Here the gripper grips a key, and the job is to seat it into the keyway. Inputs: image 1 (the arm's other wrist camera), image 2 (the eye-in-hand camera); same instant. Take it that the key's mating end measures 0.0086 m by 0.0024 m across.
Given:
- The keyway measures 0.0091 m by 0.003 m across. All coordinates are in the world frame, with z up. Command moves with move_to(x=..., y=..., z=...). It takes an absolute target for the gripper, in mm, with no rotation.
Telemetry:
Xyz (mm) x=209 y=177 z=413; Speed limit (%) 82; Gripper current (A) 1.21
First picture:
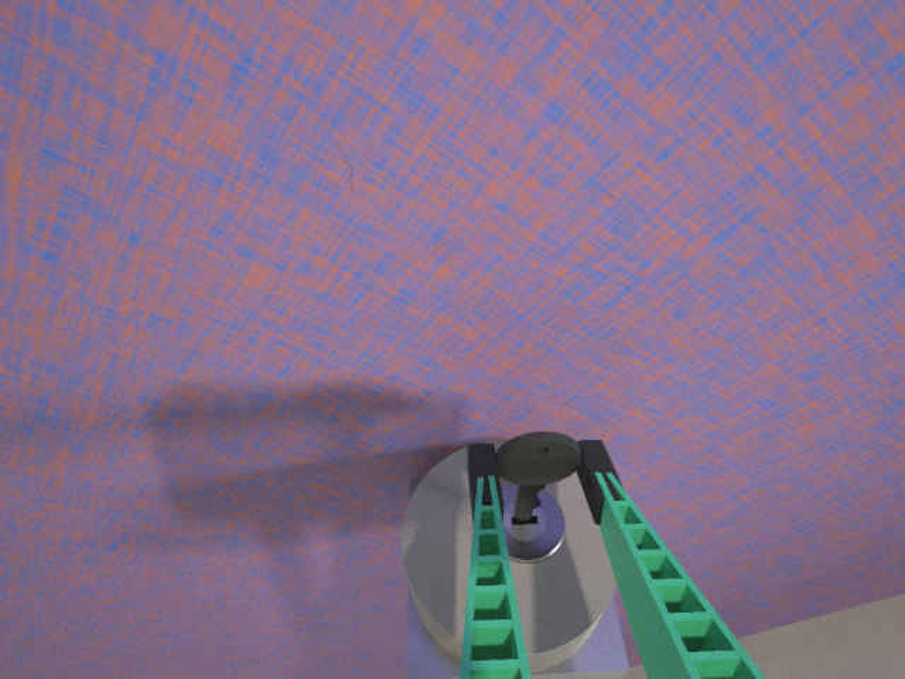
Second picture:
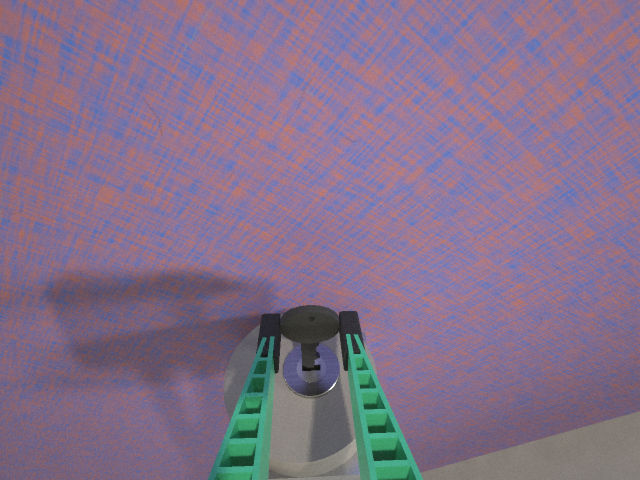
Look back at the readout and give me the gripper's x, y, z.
x=209 y=177 z=413
